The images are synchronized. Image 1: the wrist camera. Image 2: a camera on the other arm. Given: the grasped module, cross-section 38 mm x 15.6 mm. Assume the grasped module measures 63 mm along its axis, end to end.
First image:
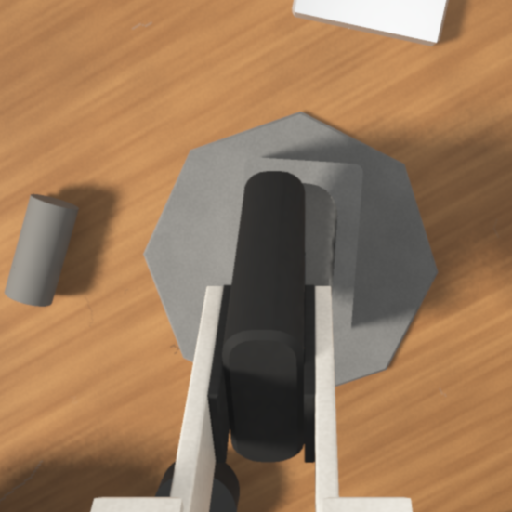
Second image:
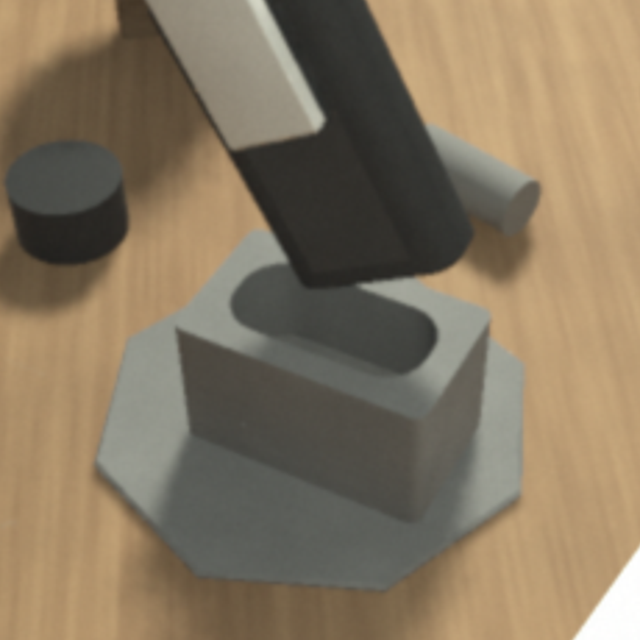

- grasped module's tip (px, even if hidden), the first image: [276, 231]
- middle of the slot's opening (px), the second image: [332, 318]
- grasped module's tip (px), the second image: [387, 262]
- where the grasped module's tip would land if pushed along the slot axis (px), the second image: [386, 312]
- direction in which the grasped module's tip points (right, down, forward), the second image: [0.43, 0.73, 0.53]
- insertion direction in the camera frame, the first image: [-0.02, -0.19, 0.98]

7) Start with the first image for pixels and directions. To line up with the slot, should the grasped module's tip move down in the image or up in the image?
down
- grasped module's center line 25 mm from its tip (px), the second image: [331, 154]
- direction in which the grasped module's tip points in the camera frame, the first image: [0.00, -0.63, 0.78]
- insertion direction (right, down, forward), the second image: [0.01, 0.65, 0.76]

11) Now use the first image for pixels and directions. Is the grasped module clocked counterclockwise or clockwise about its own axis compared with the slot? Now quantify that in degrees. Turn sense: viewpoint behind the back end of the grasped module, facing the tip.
counterclockwise, 4 deg

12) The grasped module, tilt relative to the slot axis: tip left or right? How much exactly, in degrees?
right, 1 deg

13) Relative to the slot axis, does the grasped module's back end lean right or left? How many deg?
left, 1 deg
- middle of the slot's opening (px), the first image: [298, 259]
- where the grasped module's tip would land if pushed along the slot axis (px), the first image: [277, 227]

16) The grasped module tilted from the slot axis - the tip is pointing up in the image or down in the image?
up

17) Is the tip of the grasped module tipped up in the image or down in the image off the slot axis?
up
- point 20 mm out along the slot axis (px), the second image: [331, 242]
